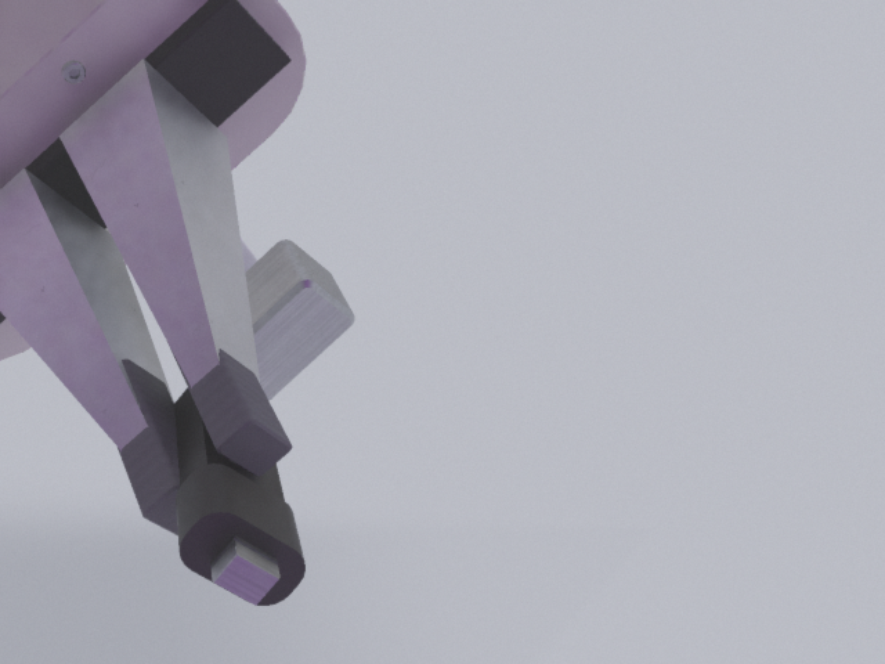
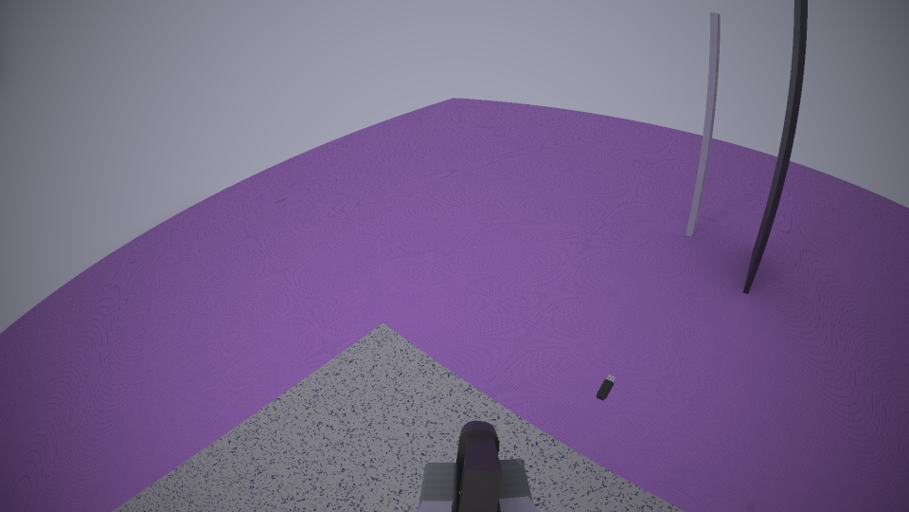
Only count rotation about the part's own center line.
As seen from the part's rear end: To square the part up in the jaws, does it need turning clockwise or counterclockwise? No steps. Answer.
Counterclockwise

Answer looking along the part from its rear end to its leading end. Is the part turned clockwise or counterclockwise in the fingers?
Clockwise

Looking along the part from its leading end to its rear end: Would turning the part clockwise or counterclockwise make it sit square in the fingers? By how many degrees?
9 degrees clockwise

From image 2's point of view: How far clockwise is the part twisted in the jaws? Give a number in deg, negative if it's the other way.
9
